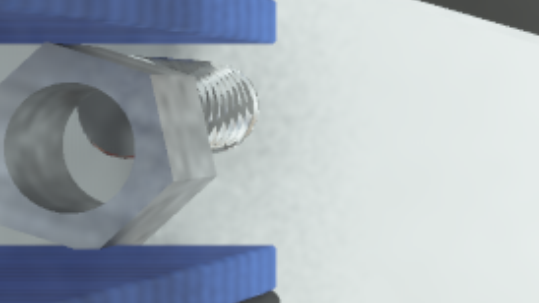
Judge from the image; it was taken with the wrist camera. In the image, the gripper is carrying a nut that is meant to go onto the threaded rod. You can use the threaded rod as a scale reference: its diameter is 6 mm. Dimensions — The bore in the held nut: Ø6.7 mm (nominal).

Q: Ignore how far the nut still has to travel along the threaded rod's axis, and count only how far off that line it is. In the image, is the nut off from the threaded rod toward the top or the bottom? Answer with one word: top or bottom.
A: bottom
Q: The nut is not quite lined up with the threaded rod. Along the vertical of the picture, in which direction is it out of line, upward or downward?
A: Downward
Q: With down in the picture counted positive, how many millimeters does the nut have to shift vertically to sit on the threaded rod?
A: -2.1 mm
